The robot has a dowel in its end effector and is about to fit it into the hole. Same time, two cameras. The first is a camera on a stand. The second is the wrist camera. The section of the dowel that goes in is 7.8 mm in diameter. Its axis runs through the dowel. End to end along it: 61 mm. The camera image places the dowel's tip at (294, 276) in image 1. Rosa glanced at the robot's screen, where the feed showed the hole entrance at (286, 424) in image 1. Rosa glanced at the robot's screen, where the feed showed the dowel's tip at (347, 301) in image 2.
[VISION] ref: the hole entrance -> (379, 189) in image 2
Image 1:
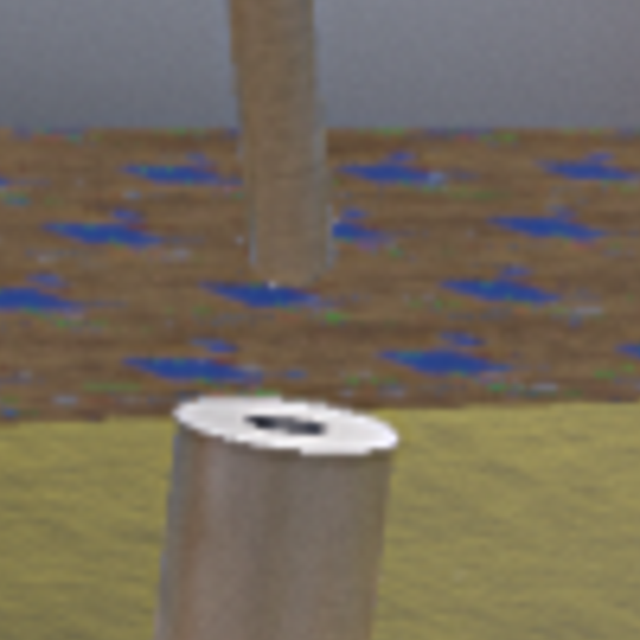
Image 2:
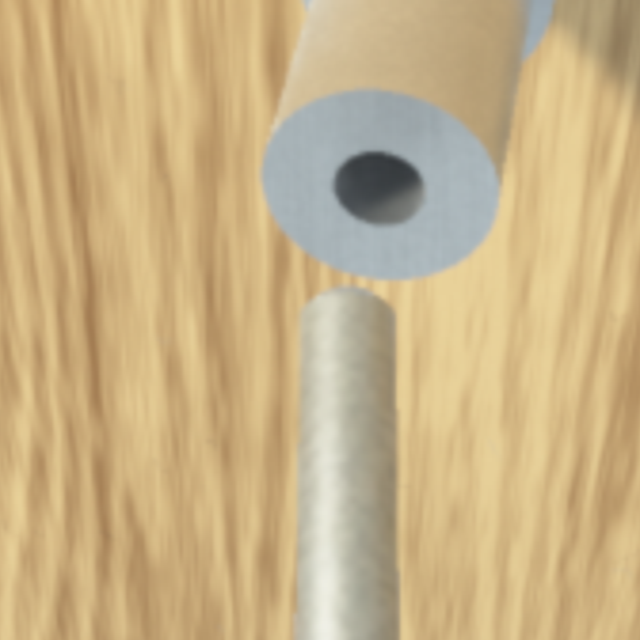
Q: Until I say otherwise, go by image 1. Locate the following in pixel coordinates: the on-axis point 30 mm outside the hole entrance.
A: (323, 103)
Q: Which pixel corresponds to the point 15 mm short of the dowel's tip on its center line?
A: (281, 128)
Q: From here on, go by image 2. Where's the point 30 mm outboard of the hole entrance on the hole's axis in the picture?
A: (321, 438)
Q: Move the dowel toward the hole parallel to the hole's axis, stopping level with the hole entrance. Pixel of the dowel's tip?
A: (373, 194)
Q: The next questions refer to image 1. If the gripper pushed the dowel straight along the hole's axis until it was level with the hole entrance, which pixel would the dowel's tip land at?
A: (278, 423)
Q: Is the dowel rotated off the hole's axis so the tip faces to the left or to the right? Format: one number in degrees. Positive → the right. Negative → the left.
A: +10
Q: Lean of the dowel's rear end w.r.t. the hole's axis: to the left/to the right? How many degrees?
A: 10 deg left
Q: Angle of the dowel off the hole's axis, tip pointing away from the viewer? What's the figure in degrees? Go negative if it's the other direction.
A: +18
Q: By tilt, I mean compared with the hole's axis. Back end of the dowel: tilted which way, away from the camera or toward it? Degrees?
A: Toward the camera, 18°
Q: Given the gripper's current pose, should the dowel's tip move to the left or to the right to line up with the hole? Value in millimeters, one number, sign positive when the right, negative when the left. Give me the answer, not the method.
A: +1
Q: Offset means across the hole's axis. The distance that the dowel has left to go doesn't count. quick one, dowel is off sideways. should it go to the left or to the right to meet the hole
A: to the right
